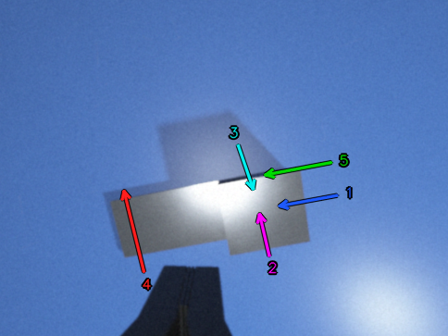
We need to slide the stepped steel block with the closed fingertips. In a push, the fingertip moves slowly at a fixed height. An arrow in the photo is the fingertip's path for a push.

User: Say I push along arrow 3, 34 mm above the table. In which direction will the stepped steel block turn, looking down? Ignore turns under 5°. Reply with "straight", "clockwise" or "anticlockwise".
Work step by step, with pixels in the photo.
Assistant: The push goes from [238, 145] to [253, 188].
In the photo, it goes mostly down.
The center of mass is at [239, 210].
The push's line passes right of the center of mass.
Pushing down, right of the center of mass, turns it clockwise.
Answer: clockwise
